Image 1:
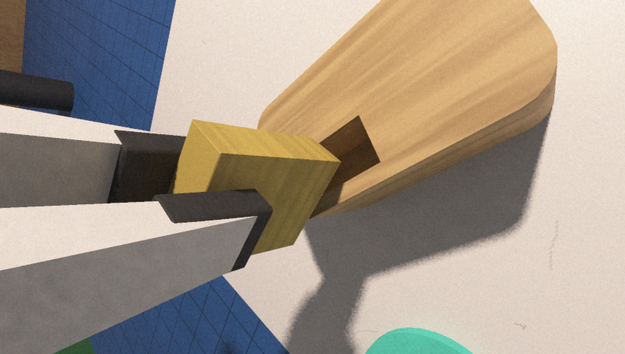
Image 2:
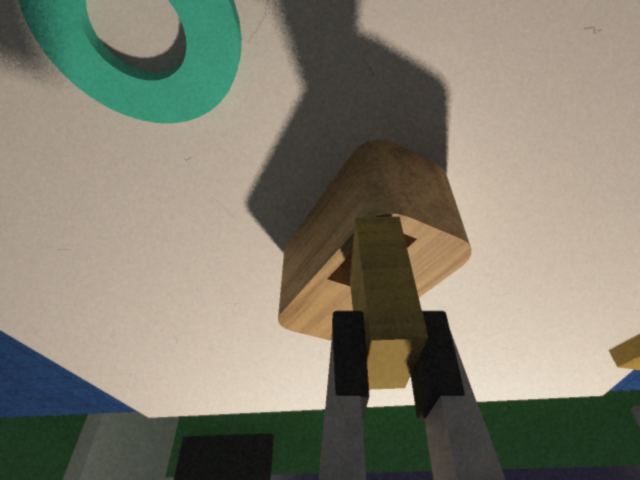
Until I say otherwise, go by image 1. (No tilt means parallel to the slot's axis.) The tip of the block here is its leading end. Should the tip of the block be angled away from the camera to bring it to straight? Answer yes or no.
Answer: yes
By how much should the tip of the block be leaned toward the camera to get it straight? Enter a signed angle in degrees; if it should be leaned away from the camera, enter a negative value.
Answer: -2°
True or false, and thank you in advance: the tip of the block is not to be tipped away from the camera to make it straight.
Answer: False
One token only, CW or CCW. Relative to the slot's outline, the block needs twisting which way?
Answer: CW
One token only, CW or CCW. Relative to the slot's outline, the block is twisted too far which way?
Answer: CCW
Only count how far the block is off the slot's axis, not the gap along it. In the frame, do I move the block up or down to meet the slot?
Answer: up
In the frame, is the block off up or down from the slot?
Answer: down
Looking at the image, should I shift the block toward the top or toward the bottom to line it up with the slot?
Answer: Shift it toward the top of the image.
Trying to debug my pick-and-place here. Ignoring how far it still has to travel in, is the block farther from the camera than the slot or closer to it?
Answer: Farther
